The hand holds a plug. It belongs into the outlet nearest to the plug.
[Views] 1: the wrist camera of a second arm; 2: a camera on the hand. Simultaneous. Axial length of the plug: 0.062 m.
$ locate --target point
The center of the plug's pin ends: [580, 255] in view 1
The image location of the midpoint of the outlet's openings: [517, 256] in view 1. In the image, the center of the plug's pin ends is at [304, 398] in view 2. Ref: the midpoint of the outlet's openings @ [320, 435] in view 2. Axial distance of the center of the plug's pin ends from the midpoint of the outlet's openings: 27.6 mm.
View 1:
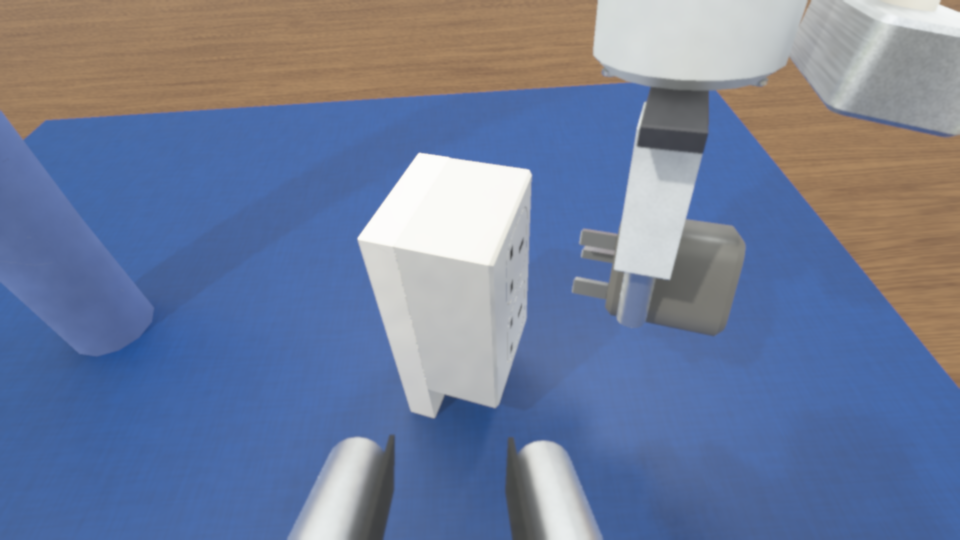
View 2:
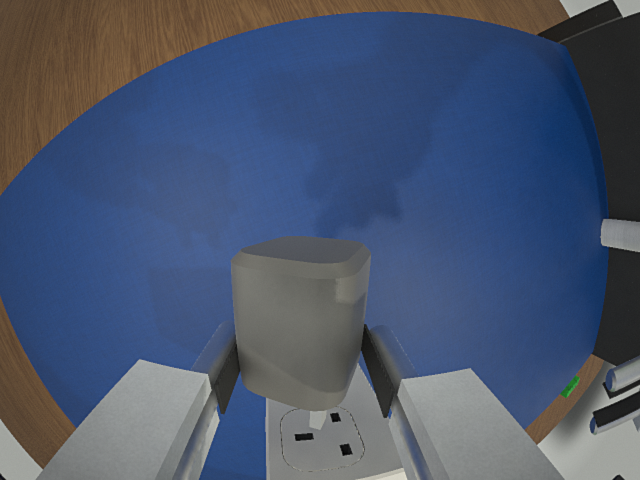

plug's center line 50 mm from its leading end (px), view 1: [698, 276]
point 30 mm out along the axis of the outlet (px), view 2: [320, 390]
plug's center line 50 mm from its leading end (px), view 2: [306, 283]
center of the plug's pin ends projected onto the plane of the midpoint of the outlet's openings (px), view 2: [305, 438]
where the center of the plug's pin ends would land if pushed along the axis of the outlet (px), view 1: [520, 244]
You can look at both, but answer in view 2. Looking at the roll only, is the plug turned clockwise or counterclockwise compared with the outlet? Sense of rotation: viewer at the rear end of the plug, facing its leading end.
clockwise
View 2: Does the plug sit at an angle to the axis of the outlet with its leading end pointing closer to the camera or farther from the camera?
farther
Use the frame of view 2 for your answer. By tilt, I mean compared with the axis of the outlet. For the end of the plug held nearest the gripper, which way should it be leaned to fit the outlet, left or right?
left
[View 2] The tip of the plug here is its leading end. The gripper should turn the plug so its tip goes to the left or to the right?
So the tip goes to the right.
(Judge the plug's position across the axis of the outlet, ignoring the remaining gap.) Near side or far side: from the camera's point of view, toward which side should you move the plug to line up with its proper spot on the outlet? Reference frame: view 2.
Far side
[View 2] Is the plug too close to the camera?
Yes.
